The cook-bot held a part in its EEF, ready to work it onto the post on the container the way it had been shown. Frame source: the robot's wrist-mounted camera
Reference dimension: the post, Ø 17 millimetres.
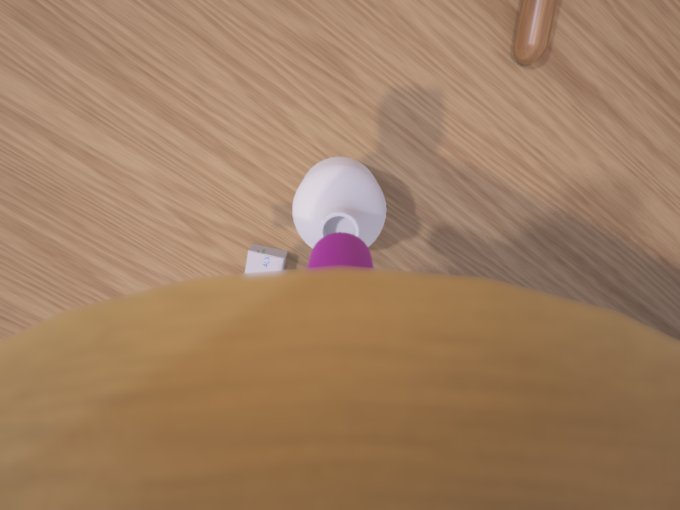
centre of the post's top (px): [339, 232]
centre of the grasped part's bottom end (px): [340, 261]
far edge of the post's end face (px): [339, 250]
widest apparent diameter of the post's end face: 40 px
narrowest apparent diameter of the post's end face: 38 px
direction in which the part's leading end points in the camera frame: [0.01, -0.35, 0.94]
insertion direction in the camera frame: [0.00, -0.36, 0.93]
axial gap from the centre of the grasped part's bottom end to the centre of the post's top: 35 mm
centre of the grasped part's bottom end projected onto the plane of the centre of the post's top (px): [340, 229]
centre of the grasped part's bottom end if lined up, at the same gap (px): [338, 264]
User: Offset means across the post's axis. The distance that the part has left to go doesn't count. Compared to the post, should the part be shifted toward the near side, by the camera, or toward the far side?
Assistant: Toward the far side, 1 mm.
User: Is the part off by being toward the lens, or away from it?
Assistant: Toward the lens, 1 mm.
